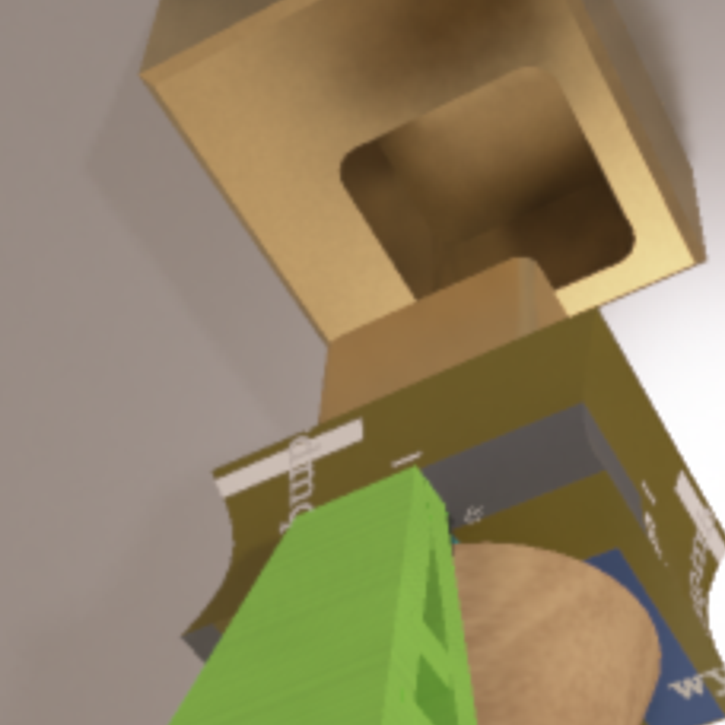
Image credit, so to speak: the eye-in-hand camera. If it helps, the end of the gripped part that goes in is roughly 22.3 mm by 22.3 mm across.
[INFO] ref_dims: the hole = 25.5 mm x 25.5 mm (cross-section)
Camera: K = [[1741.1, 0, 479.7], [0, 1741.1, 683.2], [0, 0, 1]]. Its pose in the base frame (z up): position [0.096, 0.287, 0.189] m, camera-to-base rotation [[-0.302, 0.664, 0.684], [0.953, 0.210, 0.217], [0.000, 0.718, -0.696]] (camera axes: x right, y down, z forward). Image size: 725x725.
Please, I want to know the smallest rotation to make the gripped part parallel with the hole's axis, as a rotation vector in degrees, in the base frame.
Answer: [0, -1, 0]
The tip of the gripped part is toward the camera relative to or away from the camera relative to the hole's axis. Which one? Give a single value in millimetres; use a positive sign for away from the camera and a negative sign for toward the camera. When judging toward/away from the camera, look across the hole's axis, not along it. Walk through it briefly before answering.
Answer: Tip at [479, 379], hole at [489, 207]
Gap along the axis ≈ 28.9 mm
Pushed straight in, it lands at [479, 220]
Its miss has a component of 12.7 px away from the camera
Scale that way ≈ 8.23 px/mm
Offset = 12.7 / 8.23 = 1.5 mm
Answer: 1.5
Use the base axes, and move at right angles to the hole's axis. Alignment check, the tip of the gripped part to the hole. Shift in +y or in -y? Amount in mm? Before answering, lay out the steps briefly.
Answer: Move right ≈ 1.1 mm, along [-0.31, 0.95, 0.00]
Move away from the camera ≈ -1.5 mm, along [0.95, 0.31, 0.00]
y: 1.1 × 0.95 + -1.5 × 0.31 = 0.6 mm
Answer: +y, 0.6 mm
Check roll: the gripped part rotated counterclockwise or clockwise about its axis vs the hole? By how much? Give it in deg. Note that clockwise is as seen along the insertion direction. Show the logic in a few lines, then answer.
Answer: Across its tip, its midline runs from [385, 419] to [578, 337]
Matched to the hole, that would run from [384, 418] to [579, 338]
So it's rolled about 1° counterclockwise
Answer: Counterclockwise, 1°
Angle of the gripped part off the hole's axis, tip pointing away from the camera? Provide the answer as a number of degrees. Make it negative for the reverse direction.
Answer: -1
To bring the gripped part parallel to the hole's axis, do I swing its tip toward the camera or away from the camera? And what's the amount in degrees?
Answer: Away, 1°
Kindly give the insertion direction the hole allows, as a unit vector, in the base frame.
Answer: [0.00, 0.00, -1.00]
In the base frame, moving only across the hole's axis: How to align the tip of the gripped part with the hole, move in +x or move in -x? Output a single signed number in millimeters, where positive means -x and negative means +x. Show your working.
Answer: Move right ≈ 1.1 mm, along [-0.31, 0.95, 0.00]
Move away from the camera ≈ -1.5 mm, along [0.95, 0.31, 0.00]
x: 1.1 × -0.31 + -1.5 × 0.95 = -1.8 mm
Answer: 1.8
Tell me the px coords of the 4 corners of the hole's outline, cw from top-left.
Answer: [327, 161], [544, 55], [645, 252], [441, 340]
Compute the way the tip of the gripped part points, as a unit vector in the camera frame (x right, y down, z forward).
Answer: [0.01, -0.73, 0.68]
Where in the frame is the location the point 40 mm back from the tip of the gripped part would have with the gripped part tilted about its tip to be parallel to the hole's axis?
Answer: [479, 673]
